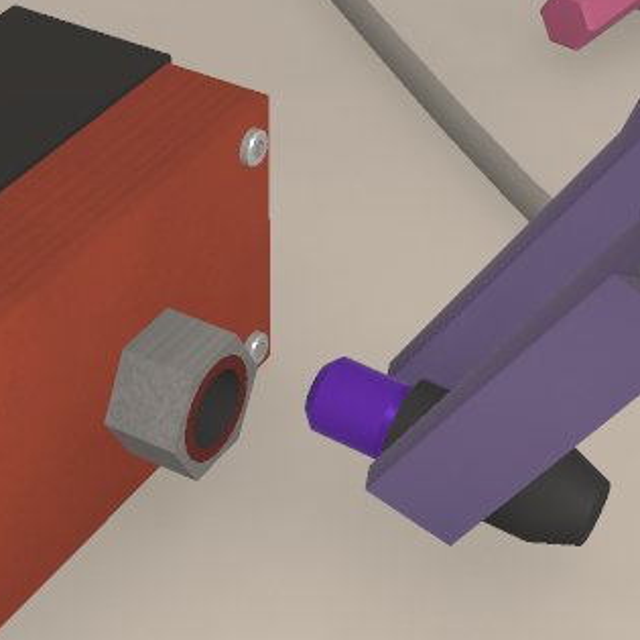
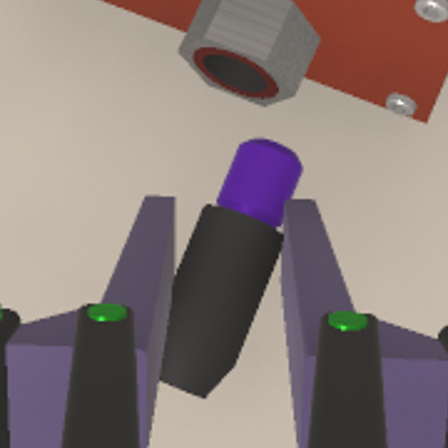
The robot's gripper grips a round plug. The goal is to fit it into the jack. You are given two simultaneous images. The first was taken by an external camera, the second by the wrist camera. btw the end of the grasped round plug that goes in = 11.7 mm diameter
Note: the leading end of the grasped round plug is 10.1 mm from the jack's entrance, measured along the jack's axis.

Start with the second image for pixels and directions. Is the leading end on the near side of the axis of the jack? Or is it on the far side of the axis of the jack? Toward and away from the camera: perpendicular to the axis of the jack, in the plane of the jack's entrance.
near side

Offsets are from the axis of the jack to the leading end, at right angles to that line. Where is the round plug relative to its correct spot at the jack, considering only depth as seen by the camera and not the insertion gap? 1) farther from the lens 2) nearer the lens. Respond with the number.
2

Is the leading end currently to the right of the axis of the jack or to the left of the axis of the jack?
right

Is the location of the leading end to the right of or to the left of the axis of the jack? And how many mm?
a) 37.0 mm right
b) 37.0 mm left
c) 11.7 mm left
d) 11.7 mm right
d

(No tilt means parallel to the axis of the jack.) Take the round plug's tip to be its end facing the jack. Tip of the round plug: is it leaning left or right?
Left.

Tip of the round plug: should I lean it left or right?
Right.

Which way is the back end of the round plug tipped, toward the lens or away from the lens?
Away from the lens

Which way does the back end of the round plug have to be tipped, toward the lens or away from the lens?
Toward the lens
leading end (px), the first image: (319, 389)
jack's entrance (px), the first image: (216, 408)
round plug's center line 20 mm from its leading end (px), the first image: (441, 444)
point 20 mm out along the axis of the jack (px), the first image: (337, 457)
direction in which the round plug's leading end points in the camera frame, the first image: [-0.86, -0.42, 0.29]
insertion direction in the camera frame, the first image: [-0.85, -0.37, 0.38]
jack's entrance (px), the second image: (235, 73)
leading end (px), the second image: (274, 148)
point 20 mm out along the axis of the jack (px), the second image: (187, 172)
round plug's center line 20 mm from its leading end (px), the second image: (231, 255)
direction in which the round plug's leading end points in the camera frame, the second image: [0.39, -0.91, 0.14]
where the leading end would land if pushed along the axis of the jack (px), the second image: (297, 98)
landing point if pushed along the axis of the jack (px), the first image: (260, 366)

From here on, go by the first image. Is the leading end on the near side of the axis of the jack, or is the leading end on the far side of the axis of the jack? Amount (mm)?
8.6 mm to the far side
